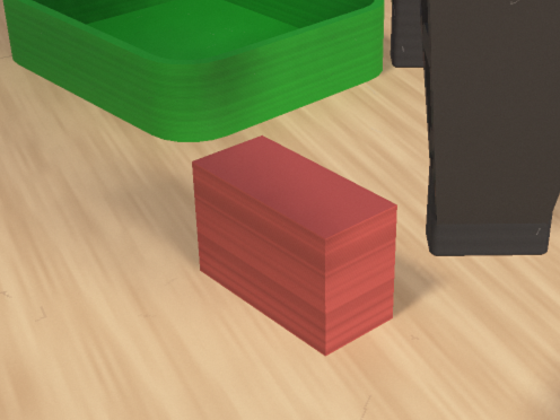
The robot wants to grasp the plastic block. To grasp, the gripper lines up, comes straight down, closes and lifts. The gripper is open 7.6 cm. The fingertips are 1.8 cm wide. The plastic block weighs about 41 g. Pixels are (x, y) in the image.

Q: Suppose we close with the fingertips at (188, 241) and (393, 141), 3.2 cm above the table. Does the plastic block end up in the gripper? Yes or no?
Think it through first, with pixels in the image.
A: Way in: clear.
The fingers overlap it by 0.3 cm from their tips.
Width at the pads: 2.4 cm
Once gripped, the pads press on it head-on.
Weight: about 41 g
Center of mass: (292, 239), 0.1 cm horizontally from the middle of where it's gripped
The pads can hold that.
Answer: Yes
